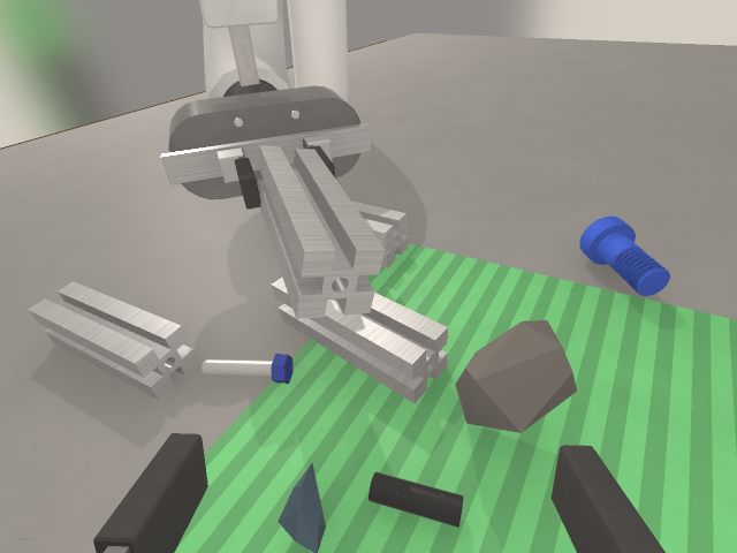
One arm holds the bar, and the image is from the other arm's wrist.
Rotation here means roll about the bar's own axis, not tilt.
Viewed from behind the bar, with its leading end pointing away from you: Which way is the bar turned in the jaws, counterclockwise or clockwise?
Counterclockwise
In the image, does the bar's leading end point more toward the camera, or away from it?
Toward
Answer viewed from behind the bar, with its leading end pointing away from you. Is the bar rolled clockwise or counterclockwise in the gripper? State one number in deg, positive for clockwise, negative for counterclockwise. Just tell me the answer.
-13
